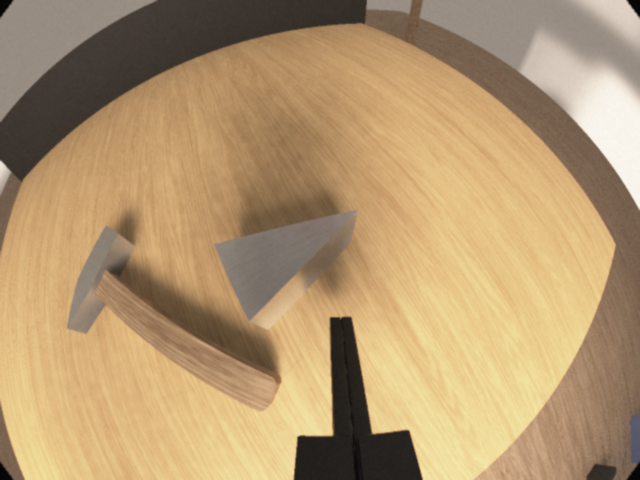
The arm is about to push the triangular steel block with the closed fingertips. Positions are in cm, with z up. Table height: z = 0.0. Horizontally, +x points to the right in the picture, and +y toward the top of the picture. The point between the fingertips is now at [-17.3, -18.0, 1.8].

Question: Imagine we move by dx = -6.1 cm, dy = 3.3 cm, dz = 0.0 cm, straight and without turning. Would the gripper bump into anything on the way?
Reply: Yes.
